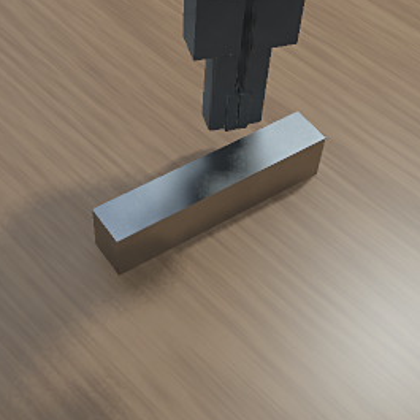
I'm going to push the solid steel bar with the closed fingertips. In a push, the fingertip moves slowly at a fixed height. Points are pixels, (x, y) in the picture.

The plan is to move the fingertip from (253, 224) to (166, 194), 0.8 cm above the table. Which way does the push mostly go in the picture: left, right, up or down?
left

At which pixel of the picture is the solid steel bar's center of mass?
(211, 190)

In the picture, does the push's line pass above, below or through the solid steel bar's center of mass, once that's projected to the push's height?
Below it

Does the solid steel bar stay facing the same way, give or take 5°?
No
